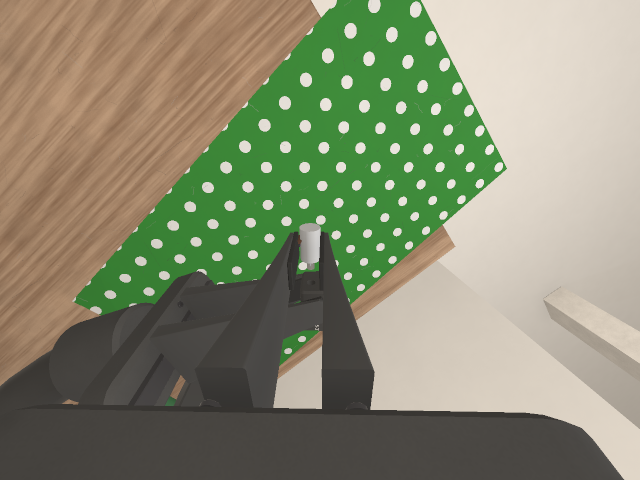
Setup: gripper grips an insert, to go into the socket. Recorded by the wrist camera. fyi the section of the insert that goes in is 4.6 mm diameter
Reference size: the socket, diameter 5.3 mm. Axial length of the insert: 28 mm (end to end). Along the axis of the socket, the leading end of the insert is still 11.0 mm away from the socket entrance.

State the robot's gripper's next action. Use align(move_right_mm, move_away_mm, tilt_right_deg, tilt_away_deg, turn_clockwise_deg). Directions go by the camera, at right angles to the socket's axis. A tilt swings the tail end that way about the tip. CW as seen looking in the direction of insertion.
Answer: align(0.1, 0.2, 0, 0, 0)
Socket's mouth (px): (311, 282)
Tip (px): (310, 267)
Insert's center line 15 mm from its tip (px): (310, 246)
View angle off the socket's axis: 55 deg
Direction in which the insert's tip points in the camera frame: [0.01, 0.88, 0.48]
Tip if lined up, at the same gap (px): (310, 267)
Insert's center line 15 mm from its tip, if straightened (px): (310, 246)
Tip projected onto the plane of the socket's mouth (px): (311, 282)
